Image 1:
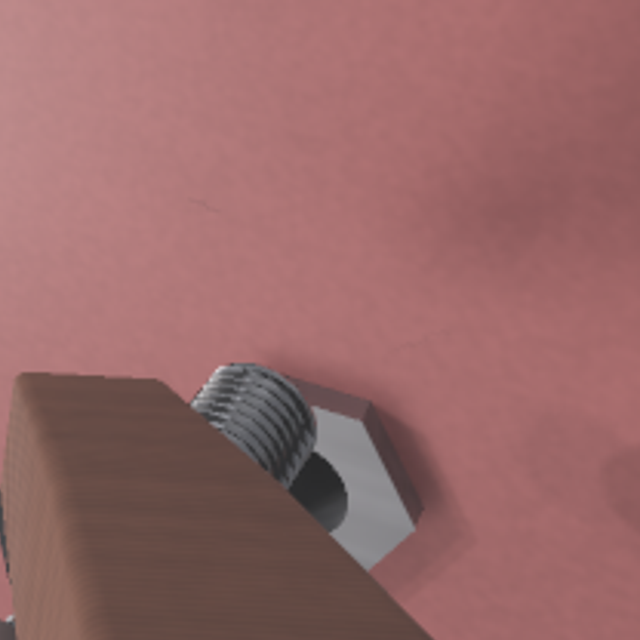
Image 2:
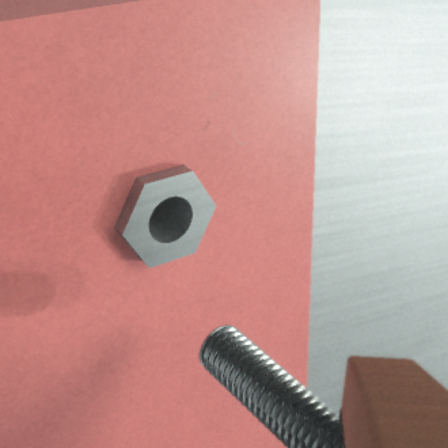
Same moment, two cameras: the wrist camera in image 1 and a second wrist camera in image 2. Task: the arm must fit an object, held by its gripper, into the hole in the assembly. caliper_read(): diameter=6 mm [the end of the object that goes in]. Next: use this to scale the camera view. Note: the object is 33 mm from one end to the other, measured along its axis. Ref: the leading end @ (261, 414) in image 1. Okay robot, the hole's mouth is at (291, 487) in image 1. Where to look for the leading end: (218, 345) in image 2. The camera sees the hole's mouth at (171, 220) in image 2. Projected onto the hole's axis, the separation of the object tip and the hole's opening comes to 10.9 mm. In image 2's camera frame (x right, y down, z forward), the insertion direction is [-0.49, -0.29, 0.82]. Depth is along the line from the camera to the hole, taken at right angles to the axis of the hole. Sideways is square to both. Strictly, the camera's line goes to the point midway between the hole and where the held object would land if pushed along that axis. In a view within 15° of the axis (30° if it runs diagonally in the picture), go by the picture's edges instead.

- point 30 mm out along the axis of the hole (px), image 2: (334, 352)
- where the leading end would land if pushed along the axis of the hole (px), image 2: (171, 300)
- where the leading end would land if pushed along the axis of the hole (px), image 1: (314, 316)

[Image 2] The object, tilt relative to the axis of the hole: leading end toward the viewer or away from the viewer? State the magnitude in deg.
4° toward

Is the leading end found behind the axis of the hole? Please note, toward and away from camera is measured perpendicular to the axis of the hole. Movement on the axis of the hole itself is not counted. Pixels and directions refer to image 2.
yes

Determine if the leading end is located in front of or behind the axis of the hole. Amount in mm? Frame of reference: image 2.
8.9 mm behind

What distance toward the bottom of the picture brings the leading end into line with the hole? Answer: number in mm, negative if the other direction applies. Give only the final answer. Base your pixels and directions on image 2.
-7.4

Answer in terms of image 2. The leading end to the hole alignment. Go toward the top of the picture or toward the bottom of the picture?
up

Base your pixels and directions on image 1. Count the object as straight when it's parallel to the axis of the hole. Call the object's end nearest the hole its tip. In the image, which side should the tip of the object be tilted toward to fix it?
Left

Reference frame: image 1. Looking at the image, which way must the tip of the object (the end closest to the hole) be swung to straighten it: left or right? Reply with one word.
left
